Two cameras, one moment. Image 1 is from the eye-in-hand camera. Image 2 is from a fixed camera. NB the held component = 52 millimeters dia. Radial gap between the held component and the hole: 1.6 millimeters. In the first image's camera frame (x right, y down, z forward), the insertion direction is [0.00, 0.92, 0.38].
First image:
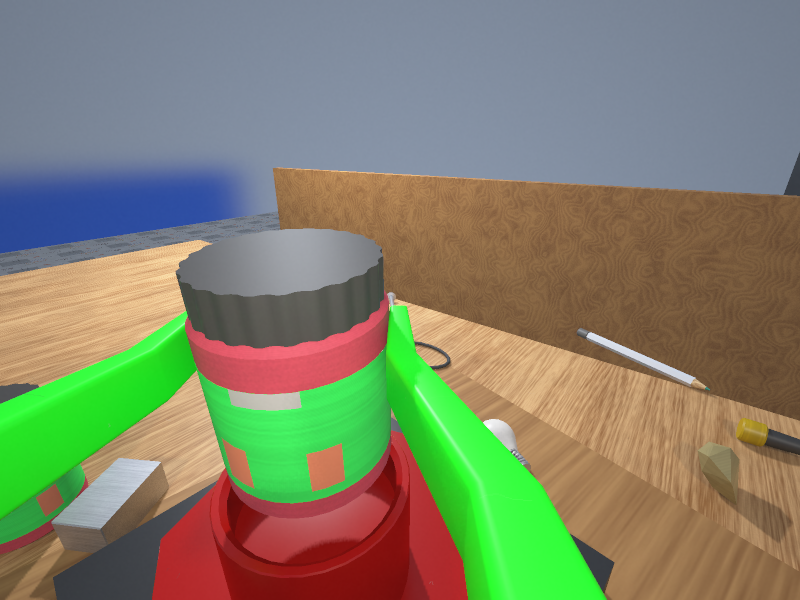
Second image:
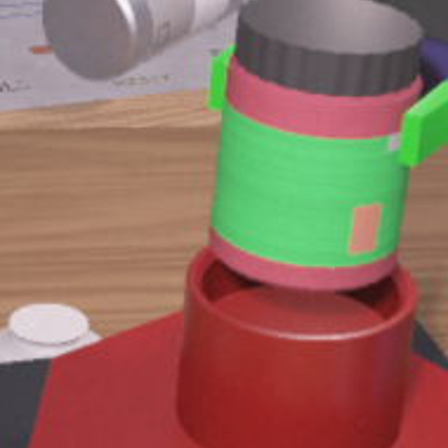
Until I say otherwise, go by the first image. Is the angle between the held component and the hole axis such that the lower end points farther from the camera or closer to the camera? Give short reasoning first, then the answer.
If it were straight, the held component would be seen about 47° from end-on
It's seen about 44° from end-on
Its top leans 47 - 44 = 3° closer to the camera, so its lower end points farther from the camera
=> Farther

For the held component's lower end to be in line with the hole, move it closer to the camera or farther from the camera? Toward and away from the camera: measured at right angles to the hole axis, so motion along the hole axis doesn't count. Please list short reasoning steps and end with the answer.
The first image: lower end at x=313, y=447, hole at x=314, y=475
The second image: lower end at x=301, y=253, hole at x=302, y=281
Let g be the gap along the axis, d the offset away from the first image's camera, and s the offset to the right in the first image
s ≈ 0.6 mm
In the first image it looks 8.6 mm out along the axis: 0.69 g + 0.72 d = 8.6
In the second image it looks 7.6 mm out along the axis: 0.88 g - 0.47 d + 0.05 s = 7.6
Solving: g = 9.9 mm, d = 2.4 mm
=> Closer

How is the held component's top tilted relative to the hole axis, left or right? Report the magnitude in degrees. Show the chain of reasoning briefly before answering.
Lower end at x=313, y=447
50 mm back along its center line: x=294, y=315
If it were straight, that would be at x=297, y=310
The difference has a component of 3.3 px left
At about 3.73 px/mm, that's 3.3 / 3.73 = 0.9 mm
Its top leans asin(0.9 / 50) = 1° that way, so its lower end points right
=> Left, 1°
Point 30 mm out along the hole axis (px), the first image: x=305, y=402
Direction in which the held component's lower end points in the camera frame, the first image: [0.00, 0.90, 0.44]
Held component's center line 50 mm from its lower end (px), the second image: x=323, y=83
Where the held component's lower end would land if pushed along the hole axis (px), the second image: x=298, y=285
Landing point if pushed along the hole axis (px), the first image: x=315, y=469

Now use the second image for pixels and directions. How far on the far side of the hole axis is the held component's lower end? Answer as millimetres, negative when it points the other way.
-2.3

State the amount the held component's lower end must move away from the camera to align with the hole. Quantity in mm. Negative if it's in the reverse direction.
2.3
